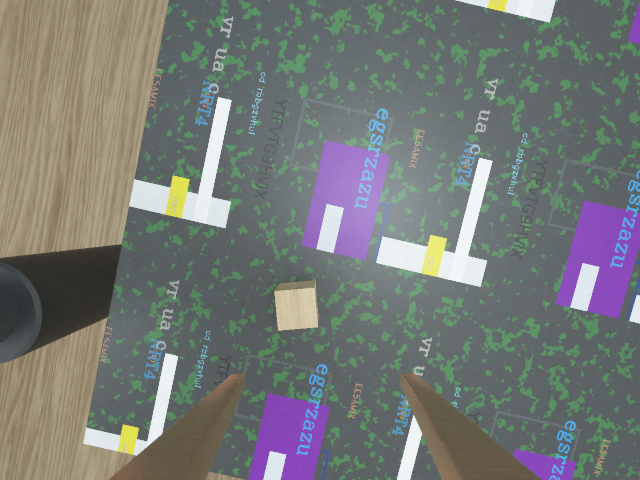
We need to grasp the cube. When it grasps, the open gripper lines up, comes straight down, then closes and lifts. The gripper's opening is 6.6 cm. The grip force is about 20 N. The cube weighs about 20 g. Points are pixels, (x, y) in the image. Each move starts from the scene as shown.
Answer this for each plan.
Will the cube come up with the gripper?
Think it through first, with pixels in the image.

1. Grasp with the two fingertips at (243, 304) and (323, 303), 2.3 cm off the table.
Way in: clear.
The fingers overlap it by 0.9 cm from their tips.
Width at the pads: 3.2 cm
Once gripped, the pads press on it head-on.
Weight: about 20 g
Center of mass: (297, 304), 0.2 cm horizontally from the middle of where it's gripped
The pads can hold that.
Answer: Yes.

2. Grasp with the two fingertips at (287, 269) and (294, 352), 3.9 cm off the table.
Way in: clear.
Between the pads: nothing. They close 0.7 cm short of it.
Answer: No.
